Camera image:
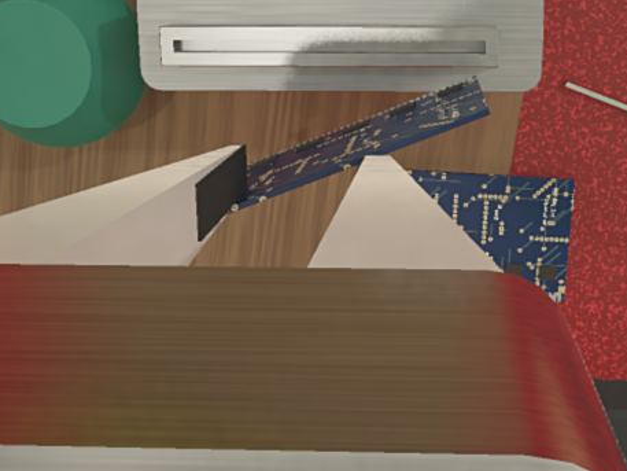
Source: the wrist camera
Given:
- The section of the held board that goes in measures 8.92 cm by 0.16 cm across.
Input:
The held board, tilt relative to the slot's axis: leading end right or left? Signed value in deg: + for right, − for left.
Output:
0.6

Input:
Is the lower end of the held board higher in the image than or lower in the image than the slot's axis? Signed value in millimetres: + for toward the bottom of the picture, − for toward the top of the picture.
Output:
25.2

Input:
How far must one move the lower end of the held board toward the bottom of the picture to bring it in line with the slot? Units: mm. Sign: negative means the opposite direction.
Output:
-25.2

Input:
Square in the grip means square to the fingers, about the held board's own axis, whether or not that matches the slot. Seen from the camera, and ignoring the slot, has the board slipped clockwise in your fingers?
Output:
No

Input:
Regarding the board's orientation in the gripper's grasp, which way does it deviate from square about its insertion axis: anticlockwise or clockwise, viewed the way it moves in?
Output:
Anticlockwise

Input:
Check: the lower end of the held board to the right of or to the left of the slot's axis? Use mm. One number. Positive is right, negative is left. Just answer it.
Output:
1.8

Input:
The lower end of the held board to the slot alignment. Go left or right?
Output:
Left

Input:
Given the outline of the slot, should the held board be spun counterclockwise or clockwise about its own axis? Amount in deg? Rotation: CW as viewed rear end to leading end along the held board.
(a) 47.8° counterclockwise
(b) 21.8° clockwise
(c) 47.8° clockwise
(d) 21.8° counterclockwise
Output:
b

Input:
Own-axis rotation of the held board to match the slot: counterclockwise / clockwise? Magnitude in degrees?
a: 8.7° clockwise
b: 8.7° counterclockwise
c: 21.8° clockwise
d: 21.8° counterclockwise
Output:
c

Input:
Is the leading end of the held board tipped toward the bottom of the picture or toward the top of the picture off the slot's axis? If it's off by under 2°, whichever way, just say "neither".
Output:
neither
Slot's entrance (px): (328, 46)
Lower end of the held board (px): (335, 132)
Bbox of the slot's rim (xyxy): [173, 39, 485, 53]
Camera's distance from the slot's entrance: 22.1 cm
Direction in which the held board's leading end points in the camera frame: [0.04, -0.20, 0.98]

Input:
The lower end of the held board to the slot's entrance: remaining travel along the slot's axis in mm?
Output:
Unclear from nearly end-on: probably 0 to 19 mm. A side view would help.
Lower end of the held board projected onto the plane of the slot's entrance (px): (335, 131)
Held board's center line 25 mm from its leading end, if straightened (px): (323, 150)
